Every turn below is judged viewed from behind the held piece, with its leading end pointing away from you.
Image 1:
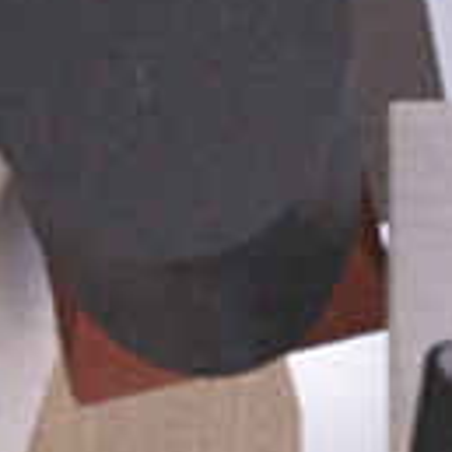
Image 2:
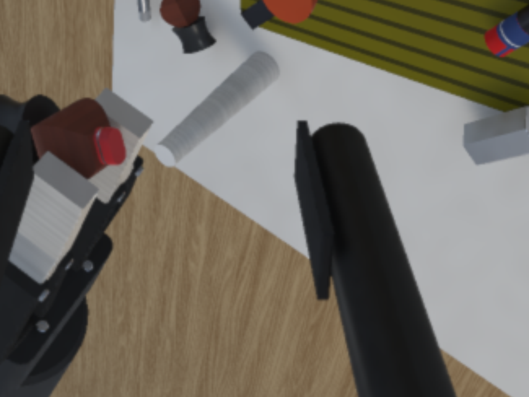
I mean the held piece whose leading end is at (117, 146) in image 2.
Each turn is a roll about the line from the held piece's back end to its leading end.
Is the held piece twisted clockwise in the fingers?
No
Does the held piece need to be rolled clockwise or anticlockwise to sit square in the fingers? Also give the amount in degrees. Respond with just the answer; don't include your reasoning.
14° clockwise
